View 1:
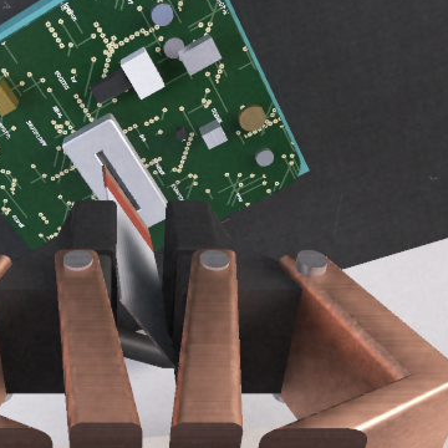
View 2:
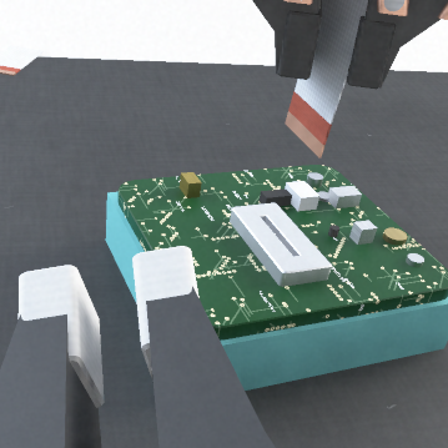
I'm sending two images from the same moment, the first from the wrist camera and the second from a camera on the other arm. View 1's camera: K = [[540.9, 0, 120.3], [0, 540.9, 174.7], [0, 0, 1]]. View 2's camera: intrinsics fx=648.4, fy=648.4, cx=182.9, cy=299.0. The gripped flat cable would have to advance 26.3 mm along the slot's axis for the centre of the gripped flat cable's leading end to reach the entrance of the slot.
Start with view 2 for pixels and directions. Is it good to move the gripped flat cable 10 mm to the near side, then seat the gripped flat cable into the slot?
No. Tilt the gripped flat cable's tail end 4 degrees left, pivoting on its tip. Then make that move, and slide it straight in.
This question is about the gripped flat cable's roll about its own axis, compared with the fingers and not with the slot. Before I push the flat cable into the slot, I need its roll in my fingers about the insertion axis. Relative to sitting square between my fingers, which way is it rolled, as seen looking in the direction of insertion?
Counterclockwise
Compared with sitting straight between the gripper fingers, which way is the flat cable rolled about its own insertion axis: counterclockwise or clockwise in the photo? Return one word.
counterclockwise
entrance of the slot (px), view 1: (118, 182)
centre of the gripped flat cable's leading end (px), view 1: (125, 198)
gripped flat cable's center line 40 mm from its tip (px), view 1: (148, 318)
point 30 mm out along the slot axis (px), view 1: (121, 242)
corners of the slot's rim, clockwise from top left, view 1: (95, 154), (102, 150), (141, 209), (134, 212)
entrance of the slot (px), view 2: (279, 234)
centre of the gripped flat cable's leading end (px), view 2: (302, 139)
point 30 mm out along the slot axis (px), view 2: (300, 141)
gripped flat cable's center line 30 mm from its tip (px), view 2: (334, 33)
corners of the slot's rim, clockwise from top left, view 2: (260, 215), (266, 215), (300, 254), (293, 255)
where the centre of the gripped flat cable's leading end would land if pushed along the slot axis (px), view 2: (284, 218)
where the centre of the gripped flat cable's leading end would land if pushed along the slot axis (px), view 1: (122, 150)
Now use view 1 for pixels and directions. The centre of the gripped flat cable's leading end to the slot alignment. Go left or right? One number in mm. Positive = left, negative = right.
2
